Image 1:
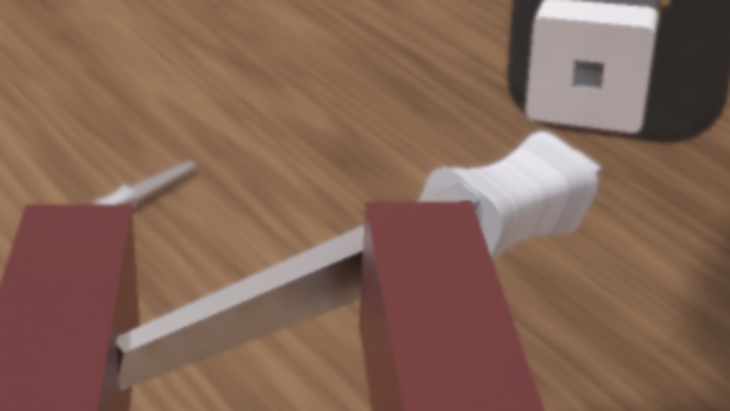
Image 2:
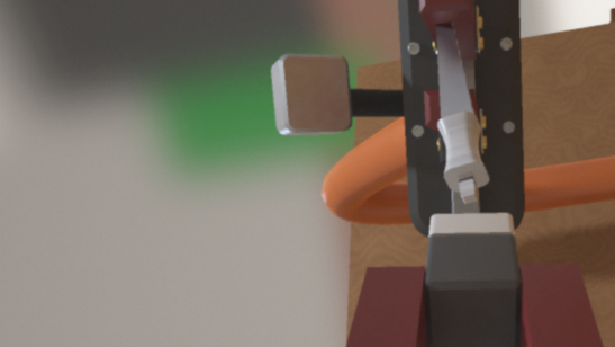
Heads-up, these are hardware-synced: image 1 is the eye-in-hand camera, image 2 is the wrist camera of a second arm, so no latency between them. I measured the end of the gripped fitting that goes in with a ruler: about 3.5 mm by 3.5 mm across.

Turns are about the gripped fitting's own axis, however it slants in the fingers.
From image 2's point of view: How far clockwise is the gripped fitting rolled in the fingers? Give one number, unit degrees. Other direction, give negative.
-21
